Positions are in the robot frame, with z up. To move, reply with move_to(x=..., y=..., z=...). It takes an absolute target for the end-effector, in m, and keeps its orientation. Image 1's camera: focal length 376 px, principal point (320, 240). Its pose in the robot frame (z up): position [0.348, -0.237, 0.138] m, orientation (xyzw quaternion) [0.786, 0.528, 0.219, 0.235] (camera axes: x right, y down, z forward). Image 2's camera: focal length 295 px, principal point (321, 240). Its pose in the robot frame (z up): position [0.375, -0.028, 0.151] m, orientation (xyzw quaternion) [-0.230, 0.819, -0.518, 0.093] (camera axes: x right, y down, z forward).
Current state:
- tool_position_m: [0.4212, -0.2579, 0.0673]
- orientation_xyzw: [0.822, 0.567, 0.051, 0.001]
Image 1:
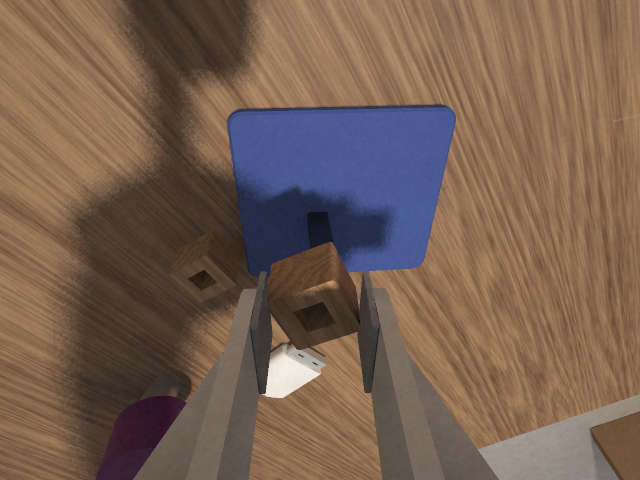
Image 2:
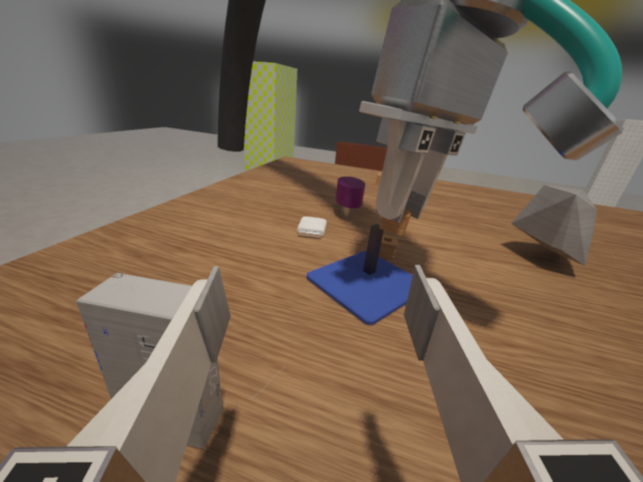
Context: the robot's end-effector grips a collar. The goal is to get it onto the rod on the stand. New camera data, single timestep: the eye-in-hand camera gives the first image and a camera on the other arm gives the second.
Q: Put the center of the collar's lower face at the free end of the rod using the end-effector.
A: move_to(x=0.4338, y=-0.2572, z=0.0659)
